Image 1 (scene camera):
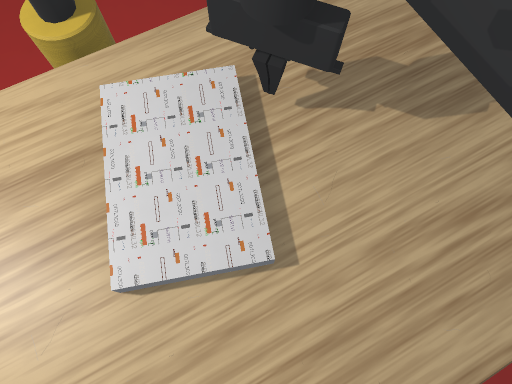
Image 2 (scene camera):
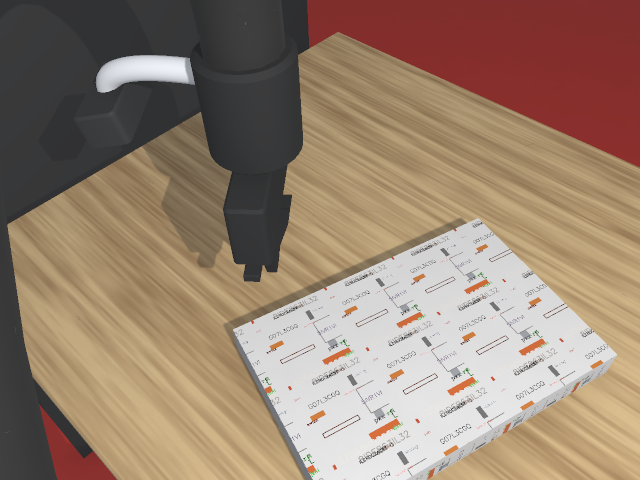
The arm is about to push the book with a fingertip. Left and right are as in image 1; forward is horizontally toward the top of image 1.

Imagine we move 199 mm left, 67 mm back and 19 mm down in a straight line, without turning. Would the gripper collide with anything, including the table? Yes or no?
Yes
